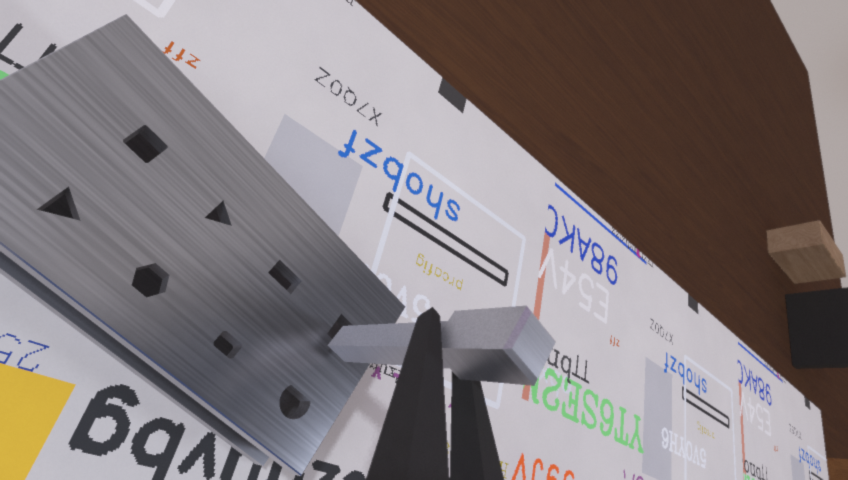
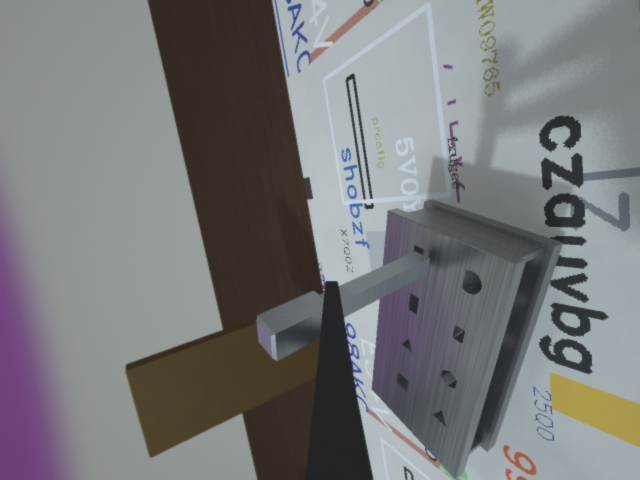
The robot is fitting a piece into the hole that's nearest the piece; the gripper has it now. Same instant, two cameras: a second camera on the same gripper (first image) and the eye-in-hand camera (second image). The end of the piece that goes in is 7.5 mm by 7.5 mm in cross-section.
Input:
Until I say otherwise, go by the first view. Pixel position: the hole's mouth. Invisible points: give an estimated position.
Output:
(343, 332)

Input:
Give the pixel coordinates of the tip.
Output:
(343, 343)

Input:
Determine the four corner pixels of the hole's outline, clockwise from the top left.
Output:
(341, 313), (358, 330), (344, 350), (326, 333)

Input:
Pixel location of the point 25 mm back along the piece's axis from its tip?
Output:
(388, 344)

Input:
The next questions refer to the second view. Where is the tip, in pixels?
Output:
(421, 262)

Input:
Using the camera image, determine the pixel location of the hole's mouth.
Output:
(420, 256)

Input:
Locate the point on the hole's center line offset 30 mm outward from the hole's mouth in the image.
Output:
(367, 274)

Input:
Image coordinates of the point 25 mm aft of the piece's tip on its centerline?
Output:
(380, 282)

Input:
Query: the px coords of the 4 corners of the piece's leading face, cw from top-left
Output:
(415, 251), (429, 258), (427, 273), (412, 266)

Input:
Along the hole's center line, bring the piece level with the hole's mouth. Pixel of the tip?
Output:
(428, 259)

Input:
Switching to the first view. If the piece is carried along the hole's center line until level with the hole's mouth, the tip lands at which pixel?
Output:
(335, 344)

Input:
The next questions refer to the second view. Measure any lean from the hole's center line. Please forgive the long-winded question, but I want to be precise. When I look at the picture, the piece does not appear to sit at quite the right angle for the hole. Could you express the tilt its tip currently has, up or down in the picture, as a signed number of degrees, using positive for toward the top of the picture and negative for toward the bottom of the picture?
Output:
+4°

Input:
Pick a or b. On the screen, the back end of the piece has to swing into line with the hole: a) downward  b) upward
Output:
b

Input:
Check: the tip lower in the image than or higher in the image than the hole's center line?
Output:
lower

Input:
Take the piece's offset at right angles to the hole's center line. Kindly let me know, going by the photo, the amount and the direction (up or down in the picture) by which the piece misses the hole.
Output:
Down, 2.6 mm

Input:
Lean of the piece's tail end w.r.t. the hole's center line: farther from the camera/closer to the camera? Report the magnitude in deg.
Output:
4° closer

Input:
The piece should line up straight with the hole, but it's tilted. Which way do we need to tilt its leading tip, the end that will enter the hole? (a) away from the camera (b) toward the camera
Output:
b

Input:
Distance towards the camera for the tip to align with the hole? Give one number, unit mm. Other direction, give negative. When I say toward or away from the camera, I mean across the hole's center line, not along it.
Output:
-3.9
